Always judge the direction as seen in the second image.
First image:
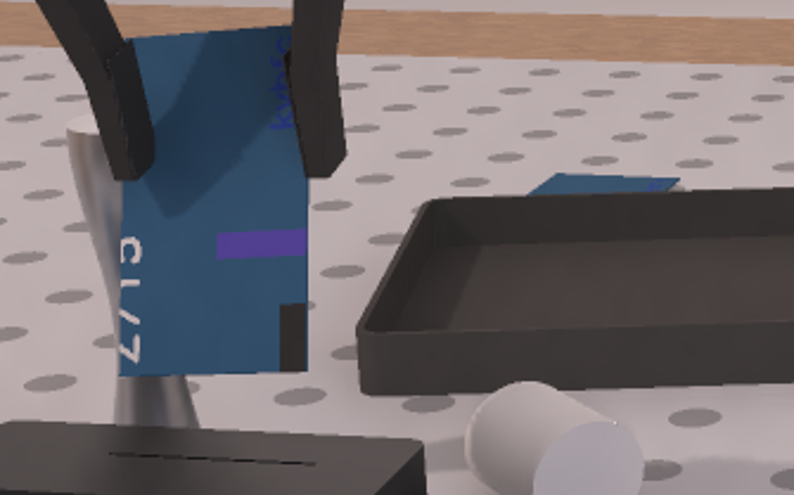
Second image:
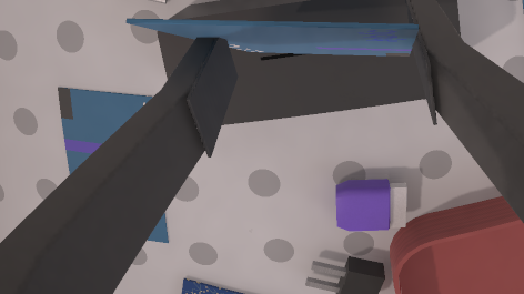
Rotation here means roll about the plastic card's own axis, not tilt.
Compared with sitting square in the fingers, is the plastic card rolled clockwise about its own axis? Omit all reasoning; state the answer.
yes
